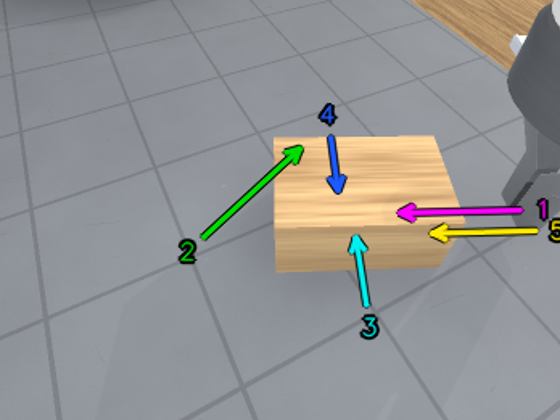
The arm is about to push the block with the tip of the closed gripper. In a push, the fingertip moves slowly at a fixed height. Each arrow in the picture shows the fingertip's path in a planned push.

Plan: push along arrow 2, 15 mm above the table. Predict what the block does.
It slides, and turns clockwise by about 25° (seen from above).
